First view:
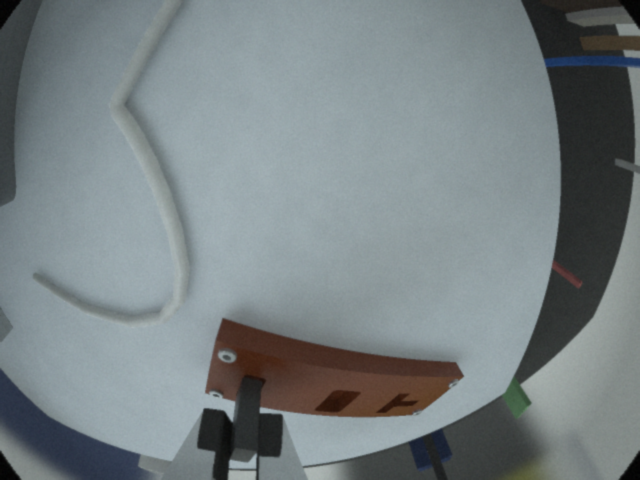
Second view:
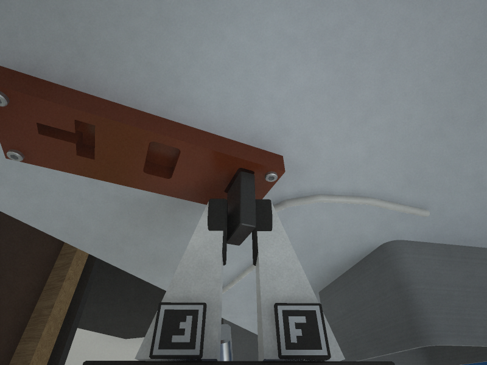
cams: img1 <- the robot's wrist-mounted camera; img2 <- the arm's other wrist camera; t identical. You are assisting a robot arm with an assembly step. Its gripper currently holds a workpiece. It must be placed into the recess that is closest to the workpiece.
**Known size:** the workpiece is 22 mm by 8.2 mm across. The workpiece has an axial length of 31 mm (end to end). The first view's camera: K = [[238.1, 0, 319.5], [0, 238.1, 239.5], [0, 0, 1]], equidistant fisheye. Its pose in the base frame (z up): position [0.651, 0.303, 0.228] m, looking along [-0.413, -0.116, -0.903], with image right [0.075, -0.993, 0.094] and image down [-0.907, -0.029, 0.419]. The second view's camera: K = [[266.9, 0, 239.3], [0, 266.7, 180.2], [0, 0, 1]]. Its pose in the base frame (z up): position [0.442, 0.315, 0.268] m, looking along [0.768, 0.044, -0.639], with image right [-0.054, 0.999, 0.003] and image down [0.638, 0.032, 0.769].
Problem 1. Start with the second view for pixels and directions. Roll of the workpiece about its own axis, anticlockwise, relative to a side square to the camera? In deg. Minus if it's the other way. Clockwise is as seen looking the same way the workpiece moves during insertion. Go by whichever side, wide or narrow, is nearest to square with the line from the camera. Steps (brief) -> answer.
Across its leading end, its midline runs from [234, 182] to [246, 185]
Square to the camera, that would run from [233, 184] to [247, 184]
So it's rolled about 20° clockwise
Answer: -20

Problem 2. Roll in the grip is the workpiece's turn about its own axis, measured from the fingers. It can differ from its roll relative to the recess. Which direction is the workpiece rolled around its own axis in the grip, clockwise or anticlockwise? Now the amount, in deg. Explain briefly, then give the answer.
Across its leading end, its midline runs from [234, 182] to [246, 185]
Square in the fingers, that would run from [233, 184] to [247, 184]
So it's rolled about 20° clockwise
Answer: clockwise, 20°
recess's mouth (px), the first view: [250, 388]
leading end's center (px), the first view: [248, 390]
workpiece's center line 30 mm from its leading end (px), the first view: [242, 454]
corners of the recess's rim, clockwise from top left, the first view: [245, 373], [267, 379], [254, 400], [235, 396]
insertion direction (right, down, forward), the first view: [-0.09, -0.42, 0.90]
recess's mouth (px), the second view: [238, 182]
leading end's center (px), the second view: [240, 184]
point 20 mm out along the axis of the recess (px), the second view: [238, 213]
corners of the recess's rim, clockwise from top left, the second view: [239, 167], [255, 171], [238, 195], [223, 192]
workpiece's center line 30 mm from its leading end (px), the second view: [239, 234]
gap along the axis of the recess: 1.2 mm
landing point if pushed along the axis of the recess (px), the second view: [240, 182]
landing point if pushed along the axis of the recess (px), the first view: [248, 388]

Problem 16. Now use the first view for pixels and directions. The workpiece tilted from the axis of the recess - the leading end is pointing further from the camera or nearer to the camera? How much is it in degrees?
further, 2°
